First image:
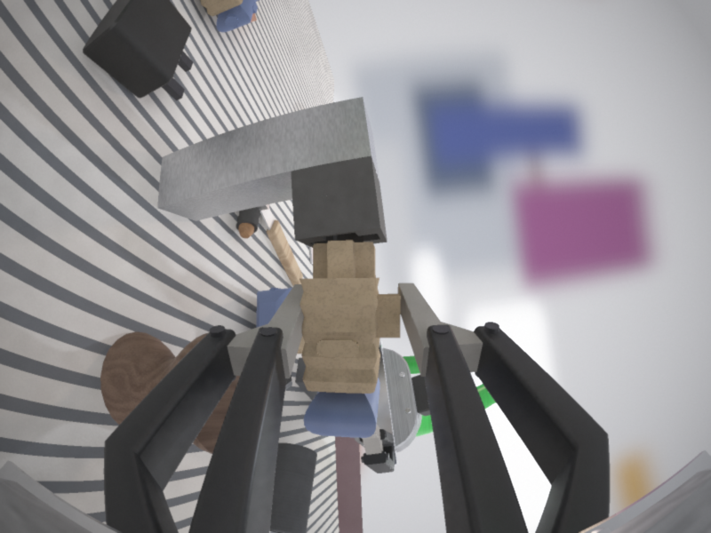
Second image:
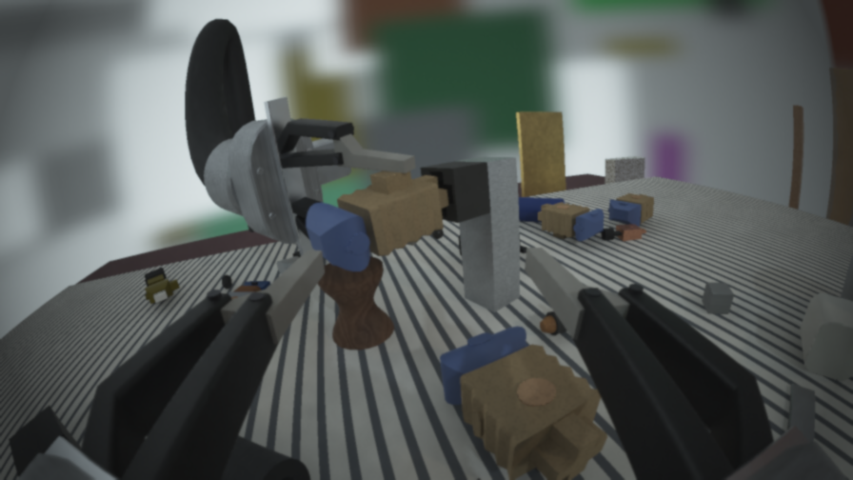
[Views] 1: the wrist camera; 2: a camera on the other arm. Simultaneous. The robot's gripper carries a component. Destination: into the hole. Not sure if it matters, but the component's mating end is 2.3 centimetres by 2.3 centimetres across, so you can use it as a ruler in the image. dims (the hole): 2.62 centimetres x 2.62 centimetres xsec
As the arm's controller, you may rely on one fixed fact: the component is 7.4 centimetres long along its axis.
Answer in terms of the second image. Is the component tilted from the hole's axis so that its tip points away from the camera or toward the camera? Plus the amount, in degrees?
Away, 1.4 degrees
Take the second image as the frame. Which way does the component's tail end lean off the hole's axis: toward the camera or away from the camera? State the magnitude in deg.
Toward, 1.4 degrees
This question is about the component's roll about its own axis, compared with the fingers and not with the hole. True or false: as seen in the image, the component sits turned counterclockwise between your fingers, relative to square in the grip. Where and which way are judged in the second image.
True
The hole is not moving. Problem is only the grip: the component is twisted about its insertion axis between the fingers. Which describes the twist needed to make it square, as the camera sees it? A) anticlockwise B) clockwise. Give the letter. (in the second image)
B
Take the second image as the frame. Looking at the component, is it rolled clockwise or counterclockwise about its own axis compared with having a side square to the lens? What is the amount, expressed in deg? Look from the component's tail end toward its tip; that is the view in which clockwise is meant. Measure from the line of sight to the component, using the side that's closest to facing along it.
Clockwise, 21.5 degrees
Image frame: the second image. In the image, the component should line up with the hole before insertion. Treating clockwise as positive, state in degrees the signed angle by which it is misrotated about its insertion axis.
+3.9°
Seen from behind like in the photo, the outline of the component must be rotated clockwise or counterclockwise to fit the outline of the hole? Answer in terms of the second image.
counterclockwise
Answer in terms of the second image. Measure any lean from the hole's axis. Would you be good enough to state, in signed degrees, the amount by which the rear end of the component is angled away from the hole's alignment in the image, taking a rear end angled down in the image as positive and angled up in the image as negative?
+6.1°
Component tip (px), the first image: [344, 244]
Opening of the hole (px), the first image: [345, 240]
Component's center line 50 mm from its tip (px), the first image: [346, 371]
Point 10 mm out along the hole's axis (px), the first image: [348, 266]
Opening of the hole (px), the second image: [438, 193]
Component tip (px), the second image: [434, 194]
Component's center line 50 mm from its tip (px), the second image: [359, 224]
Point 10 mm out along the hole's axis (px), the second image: [424, 197]
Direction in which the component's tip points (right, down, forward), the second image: [0.76, -0.36, 0.54]
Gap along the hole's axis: 1.4 mm
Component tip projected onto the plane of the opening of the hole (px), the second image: [436, 194]
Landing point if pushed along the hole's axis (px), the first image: [344, 240]
